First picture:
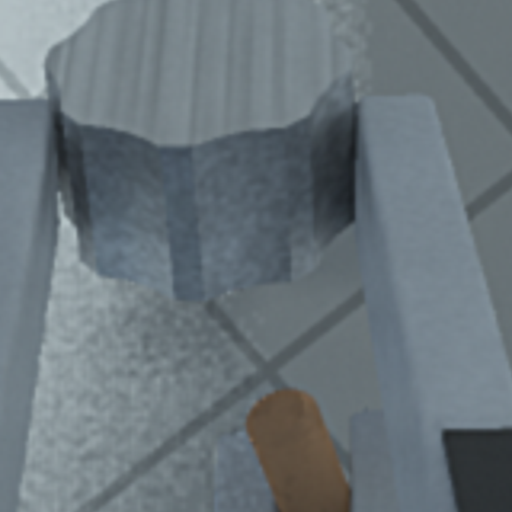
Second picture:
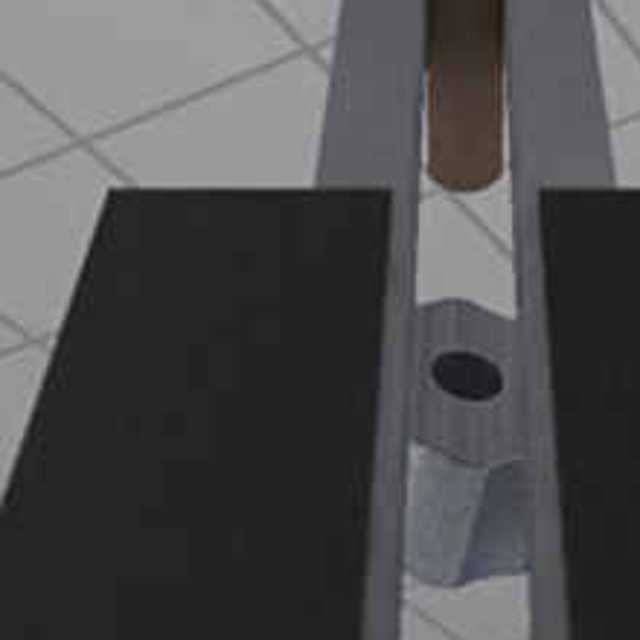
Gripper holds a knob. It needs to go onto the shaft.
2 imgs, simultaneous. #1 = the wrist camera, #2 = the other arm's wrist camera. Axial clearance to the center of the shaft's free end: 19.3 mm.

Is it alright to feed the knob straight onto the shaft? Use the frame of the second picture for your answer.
No. Tilt the knob's tail end 12 degrees right and 8 degrees toward the camera, pivoting on its leading end. Move the knob 0.0031 m toward the camera. Then slide it straight on.
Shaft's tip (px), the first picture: (279, 410)
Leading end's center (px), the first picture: (210, 211)
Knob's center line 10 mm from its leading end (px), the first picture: (200, 97)
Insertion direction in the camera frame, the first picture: [0.29, 0.71, 0.64]
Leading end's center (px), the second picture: (467, 375)
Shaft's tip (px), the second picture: (465, 181)
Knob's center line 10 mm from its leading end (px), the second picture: (442, 466)
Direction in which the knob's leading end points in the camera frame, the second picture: [0.21, -0.87, -0.44]
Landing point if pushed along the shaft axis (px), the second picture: (467, 165)
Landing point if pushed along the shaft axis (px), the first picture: (277, 381)
